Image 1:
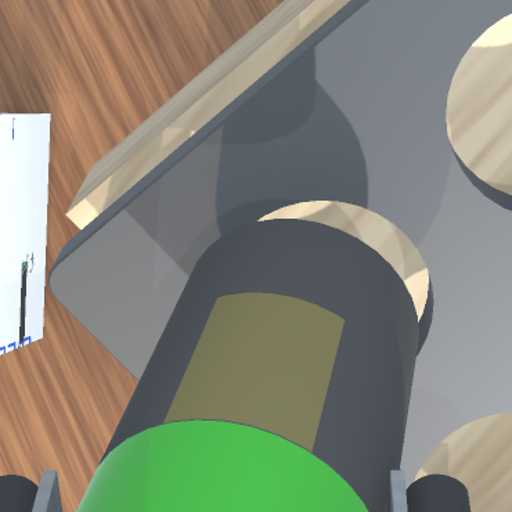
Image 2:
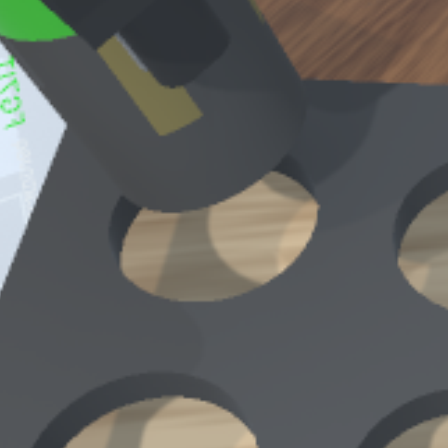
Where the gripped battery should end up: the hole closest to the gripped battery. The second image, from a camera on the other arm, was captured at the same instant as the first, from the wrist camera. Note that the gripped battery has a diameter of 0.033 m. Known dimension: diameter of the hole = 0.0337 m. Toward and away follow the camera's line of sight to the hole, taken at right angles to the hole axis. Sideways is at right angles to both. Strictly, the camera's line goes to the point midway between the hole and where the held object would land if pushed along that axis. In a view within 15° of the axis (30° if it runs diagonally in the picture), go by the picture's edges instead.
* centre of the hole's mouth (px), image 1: [323, 304]
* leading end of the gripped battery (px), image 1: [300, 319]
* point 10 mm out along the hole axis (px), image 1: [323, 338]
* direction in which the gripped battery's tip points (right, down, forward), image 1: [0.19, -0.35, 0.92]
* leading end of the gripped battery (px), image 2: [210, 131]
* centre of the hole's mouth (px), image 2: [214, 216]
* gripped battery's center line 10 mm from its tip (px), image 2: [181, 89]
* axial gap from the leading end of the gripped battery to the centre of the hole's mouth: 14.4 mm
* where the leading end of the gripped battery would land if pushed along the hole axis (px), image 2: [229, 188]
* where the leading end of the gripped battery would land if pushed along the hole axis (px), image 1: [301, 272]
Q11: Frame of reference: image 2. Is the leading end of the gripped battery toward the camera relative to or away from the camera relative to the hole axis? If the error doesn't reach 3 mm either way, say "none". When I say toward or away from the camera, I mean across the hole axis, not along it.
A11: away
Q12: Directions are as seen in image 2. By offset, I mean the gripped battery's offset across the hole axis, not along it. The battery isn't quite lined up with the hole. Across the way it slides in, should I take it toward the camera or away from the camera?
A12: toward
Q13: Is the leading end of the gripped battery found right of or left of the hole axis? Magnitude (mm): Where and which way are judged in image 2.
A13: 3.8 mm right
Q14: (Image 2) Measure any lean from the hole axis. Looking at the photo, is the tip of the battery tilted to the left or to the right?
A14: To the right.
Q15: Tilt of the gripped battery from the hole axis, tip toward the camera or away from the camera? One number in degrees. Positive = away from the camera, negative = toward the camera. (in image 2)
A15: -6
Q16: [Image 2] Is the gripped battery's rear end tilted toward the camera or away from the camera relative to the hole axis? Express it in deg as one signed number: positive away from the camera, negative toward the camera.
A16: +6
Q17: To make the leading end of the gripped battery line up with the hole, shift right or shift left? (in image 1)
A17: right
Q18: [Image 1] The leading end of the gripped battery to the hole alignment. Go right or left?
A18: right
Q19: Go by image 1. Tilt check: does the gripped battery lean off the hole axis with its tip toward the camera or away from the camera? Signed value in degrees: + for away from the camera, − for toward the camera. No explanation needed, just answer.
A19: -9
